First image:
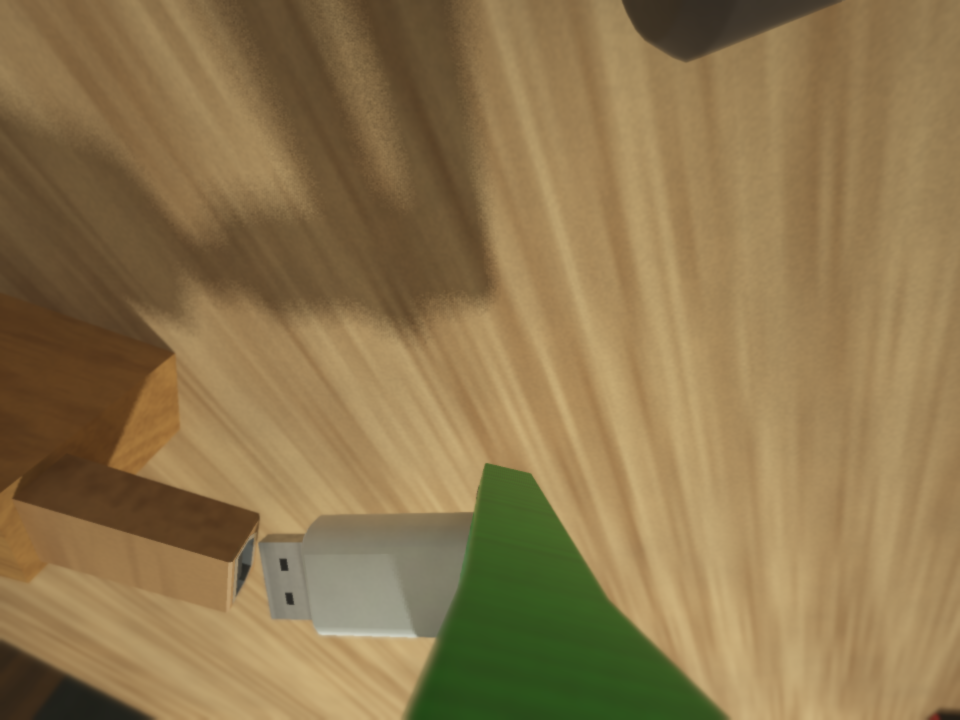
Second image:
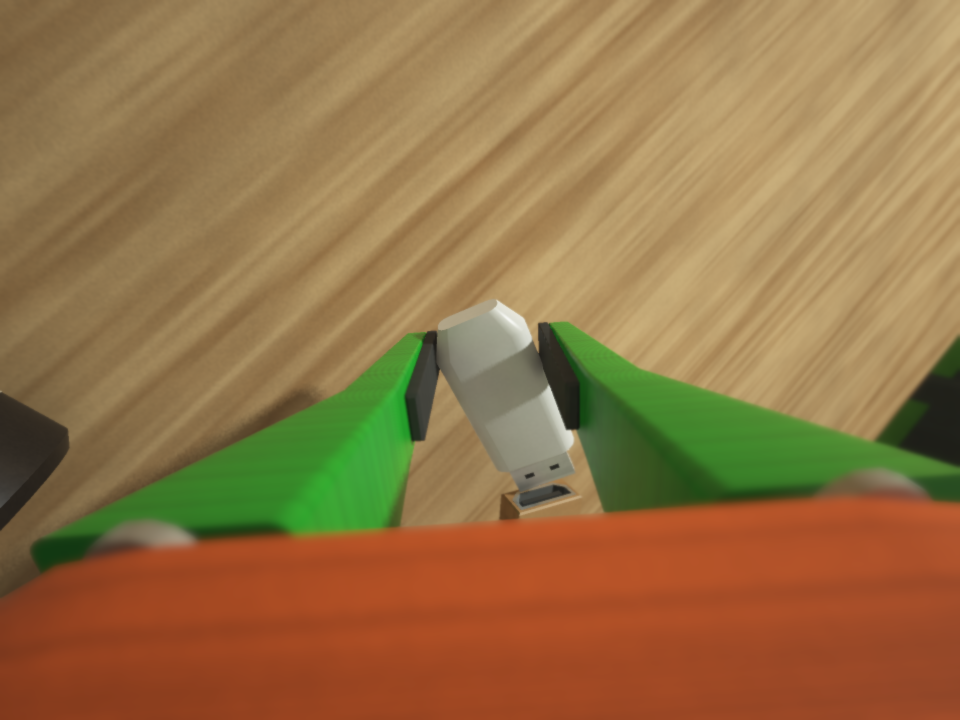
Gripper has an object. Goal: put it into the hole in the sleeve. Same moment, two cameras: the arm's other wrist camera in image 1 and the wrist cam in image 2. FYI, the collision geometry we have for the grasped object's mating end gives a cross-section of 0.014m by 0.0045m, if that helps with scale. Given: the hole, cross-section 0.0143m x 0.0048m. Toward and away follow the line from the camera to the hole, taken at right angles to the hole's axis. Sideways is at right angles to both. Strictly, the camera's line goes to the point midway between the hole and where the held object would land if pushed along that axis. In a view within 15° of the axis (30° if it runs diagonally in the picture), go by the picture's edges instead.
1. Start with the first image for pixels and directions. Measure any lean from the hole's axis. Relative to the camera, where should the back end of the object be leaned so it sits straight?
Away from the camera
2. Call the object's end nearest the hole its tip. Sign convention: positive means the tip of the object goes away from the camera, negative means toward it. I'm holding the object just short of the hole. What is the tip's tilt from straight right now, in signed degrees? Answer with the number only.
26.4
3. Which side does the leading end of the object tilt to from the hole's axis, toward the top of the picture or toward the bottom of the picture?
Down
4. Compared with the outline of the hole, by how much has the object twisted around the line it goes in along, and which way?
Clockwise, 26.0°.
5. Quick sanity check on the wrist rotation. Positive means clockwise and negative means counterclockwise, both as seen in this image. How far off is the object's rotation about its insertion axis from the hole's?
26.0°
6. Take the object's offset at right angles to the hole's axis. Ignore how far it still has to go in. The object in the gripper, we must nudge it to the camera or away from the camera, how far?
To the camera, 1.1 mm.
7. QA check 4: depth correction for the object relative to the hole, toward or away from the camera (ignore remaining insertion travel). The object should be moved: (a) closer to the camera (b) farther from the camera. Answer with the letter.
a
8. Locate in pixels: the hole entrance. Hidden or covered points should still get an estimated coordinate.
[244, 564]
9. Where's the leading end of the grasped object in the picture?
[271, 572]
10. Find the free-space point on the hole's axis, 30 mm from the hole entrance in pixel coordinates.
[412, 614]
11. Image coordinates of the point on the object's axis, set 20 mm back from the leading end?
[381, 573]
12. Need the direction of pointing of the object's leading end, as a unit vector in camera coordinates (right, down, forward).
[-0.99, 0.07, 0.15]
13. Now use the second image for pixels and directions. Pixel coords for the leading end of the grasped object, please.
[546, 476]
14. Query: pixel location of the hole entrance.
[542, 494]
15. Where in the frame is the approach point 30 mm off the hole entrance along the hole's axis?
[555, 378]
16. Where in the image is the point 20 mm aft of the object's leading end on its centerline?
[516, 415]
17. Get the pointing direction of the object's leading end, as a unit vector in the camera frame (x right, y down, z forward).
[0.39, 0.80, 0.46]
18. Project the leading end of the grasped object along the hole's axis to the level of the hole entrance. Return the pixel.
[544, 492]
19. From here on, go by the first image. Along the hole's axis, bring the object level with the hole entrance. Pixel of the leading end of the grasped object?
[245, 565]
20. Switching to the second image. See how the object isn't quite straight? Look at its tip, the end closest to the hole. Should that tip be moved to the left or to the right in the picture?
Left
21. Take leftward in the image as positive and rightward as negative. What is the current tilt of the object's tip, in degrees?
-23.3°
